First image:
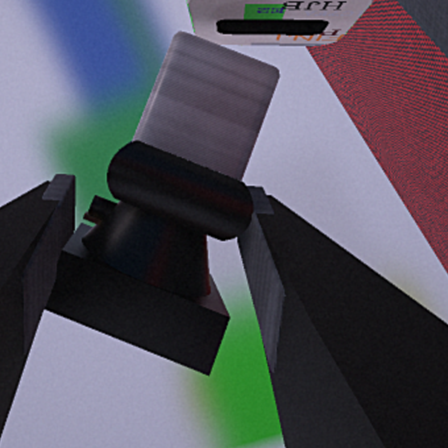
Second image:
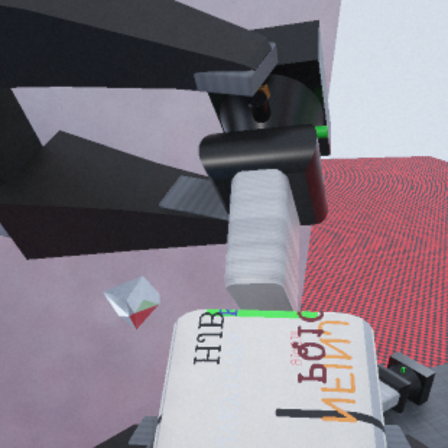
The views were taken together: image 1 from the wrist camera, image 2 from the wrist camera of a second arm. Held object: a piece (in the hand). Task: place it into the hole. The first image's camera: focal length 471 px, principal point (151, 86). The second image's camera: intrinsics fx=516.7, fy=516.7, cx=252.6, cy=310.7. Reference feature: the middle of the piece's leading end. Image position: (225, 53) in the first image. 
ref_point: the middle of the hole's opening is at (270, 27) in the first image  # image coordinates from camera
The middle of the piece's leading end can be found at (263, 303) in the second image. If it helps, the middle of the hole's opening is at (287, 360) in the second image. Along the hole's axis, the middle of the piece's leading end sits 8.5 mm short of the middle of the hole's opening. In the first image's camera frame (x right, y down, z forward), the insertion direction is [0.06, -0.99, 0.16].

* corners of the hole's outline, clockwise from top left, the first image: (215, 18), (331, 19), (320, 35), (217, 34)
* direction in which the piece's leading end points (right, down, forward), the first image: [0.36, -0.93, 0.09]
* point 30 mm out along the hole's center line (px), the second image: (288, 267)
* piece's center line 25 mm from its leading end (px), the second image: (267, 209)
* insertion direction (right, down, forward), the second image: [-0.05, 0.79, -0.61]
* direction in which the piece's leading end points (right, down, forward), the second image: [-0.05, 0.94, -0.33]
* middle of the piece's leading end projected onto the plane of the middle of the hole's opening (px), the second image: (262, 333)
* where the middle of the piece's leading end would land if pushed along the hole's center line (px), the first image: (226, 19)

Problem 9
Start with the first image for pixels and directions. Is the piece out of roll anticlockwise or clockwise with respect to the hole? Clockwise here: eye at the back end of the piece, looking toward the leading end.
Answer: clockwise

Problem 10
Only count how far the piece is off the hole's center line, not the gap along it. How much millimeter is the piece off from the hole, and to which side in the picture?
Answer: 10.6 mm to the left

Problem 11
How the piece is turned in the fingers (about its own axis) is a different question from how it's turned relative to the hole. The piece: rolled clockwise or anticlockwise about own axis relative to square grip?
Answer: clockwise

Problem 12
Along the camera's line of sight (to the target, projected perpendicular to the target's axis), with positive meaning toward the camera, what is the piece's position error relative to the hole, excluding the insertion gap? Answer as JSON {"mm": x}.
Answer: {"mm": 6.5}

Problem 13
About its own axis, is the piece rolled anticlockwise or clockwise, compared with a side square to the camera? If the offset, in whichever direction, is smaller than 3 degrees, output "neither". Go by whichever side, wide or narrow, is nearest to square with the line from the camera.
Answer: clockwise

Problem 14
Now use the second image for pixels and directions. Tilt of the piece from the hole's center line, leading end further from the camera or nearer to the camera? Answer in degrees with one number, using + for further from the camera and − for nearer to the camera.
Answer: 18.4
